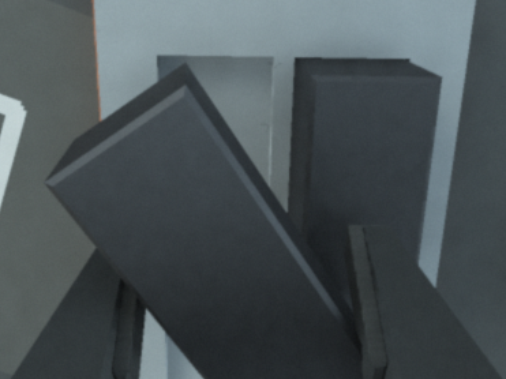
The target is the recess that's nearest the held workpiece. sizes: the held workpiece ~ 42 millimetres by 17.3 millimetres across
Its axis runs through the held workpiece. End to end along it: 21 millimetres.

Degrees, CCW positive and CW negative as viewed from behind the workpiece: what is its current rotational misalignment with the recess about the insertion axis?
34°
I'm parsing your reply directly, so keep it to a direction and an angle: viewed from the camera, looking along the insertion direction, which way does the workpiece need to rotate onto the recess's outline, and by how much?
clockwise 34°
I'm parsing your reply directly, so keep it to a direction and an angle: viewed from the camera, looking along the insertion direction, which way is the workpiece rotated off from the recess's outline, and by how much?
counterclockwise 34°
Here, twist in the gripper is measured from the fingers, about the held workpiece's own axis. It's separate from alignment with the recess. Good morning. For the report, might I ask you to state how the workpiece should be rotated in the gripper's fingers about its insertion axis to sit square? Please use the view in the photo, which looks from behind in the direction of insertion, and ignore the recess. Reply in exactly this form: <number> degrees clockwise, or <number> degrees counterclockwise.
31 degrees clockwise
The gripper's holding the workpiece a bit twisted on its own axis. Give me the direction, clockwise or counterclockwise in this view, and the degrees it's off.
Counterclockwise, 31°
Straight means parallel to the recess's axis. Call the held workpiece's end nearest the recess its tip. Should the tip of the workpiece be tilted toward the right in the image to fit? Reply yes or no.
yes
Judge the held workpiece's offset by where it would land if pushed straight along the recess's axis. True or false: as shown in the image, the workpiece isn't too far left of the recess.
True
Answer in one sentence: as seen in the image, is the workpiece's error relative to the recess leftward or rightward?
Its error is rightward.
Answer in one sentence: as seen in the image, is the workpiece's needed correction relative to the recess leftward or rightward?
Its needed correction is leftward.
